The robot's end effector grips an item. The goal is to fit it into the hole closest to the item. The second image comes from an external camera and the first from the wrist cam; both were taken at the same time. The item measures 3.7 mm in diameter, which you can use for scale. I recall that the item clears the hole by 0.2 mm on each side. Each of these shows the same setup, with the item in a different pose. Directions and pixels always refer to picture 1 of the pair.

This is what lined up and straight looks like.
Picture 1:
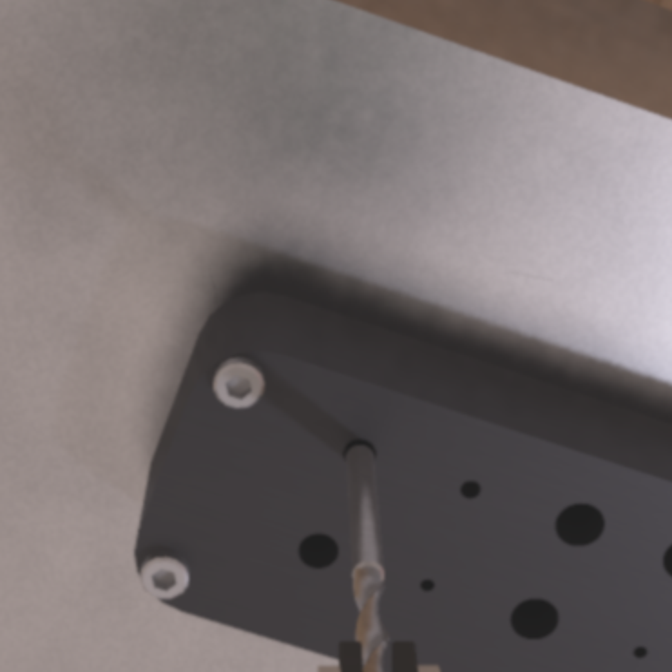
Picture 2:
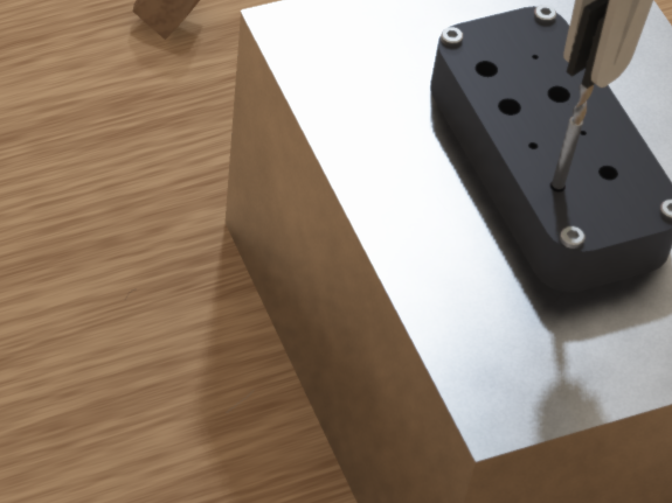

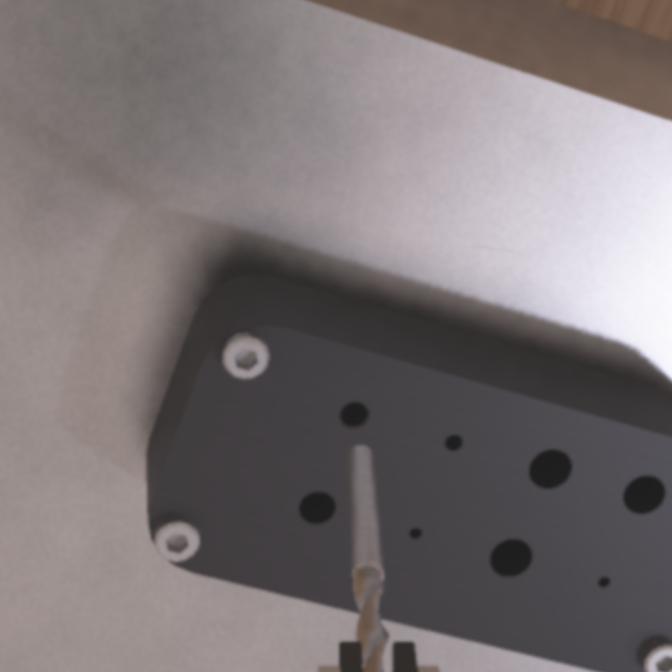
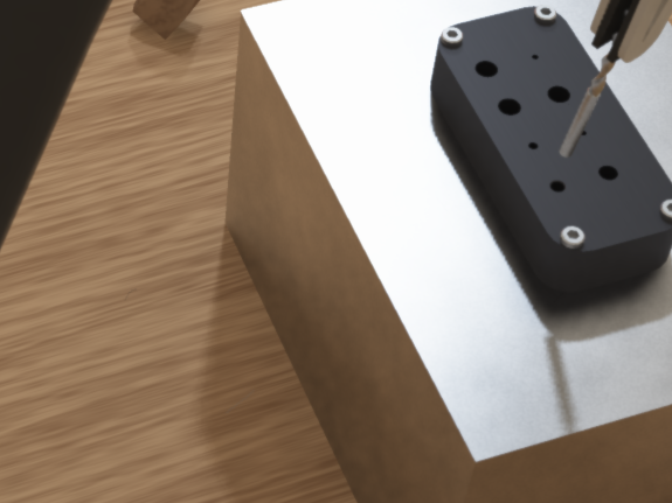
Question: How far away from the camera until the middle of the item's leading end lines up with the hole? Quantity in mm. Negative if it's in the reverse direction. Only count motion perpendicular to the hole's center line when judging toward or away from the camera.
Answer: 4.9

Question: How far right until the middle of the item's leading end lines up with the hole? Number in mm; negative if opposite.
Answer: 1.0
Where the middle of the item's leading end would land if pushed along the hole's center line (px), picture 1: [339, 388]
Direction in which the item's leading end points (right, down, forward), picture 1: [0.00, -0.30, 0.95]
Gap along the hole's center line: 19.5 mm

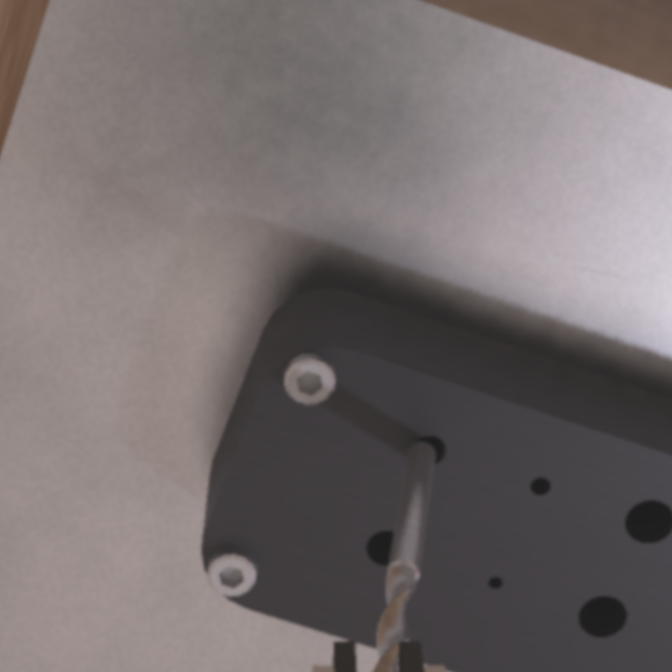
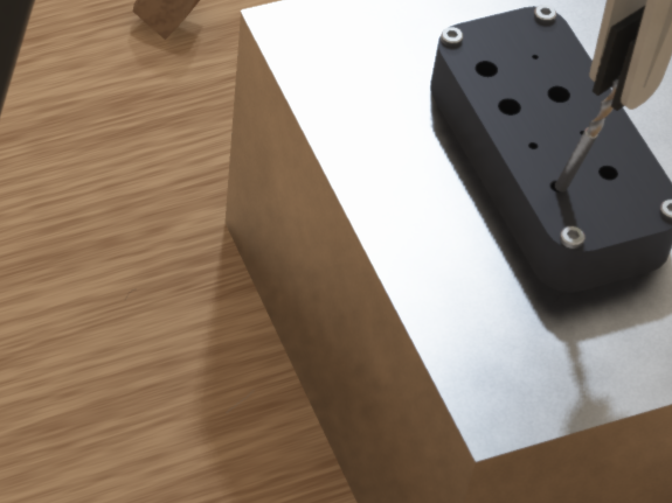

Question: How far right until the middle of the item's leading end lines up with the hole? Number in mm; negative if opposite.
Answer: 1.0
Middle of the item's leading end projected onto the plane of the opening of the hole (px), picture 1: [421, 451]
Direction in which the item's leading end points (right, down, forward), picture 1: [0.16, -0.32, 0.94]
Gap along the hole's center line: 0.4 mm

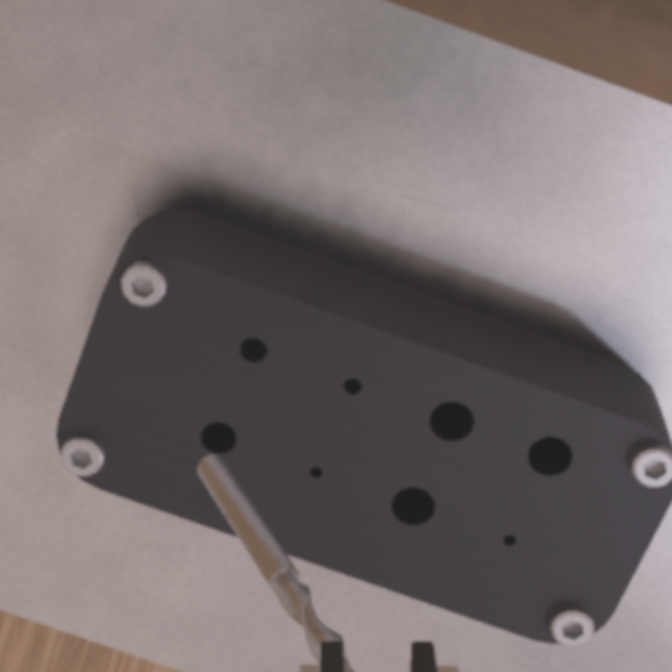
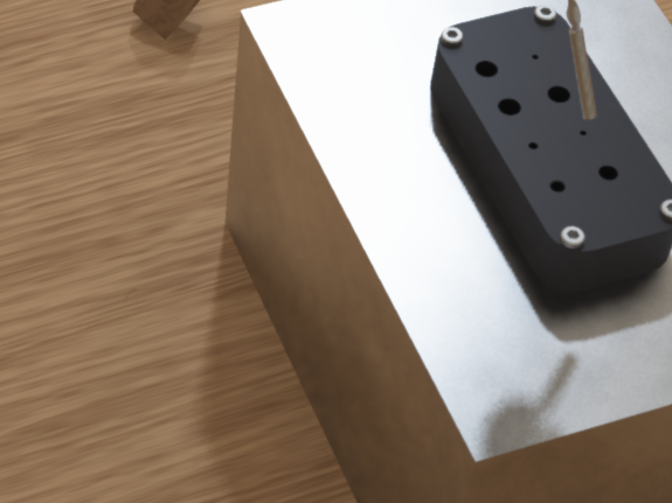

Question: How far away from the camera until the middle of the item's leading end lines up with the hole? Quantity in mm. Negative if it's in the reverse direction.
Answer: -1.9

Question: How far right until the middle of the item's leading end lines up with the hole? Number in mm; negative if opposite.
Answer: 2.5
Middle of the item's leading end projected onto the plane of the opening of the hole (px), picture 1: [234, 358]
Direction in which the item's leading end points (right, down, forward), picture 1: [-0.37, -0.29, 0.88]
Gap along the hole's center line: 30.4 mm

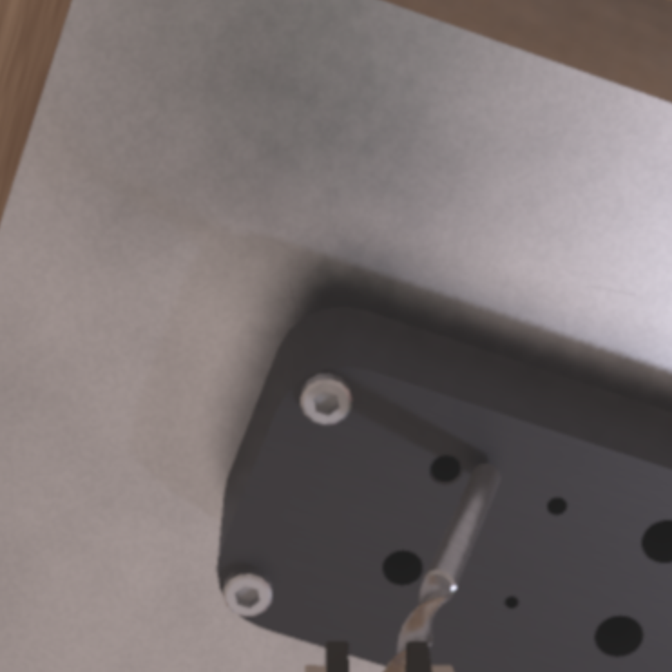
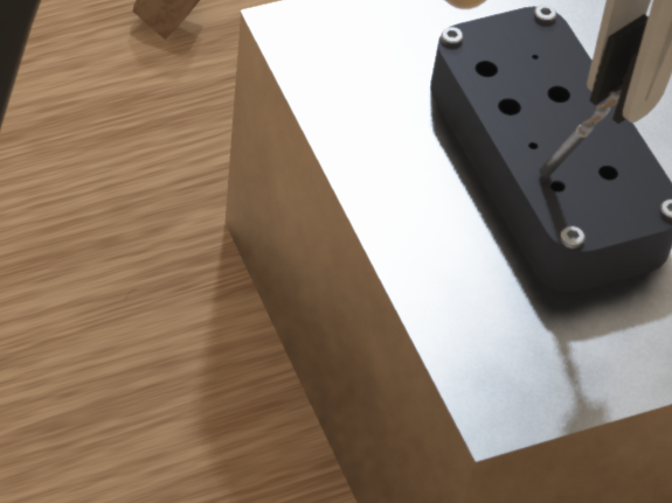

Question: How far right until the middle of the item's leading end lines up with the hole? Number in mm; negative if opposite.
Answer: -5.3
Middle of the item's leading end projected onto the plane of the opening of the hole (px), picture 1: [486, 469]
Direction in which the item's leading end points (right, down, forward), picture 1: [0.33, -0.26, 0.91]
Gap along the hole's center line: 1.2 mm
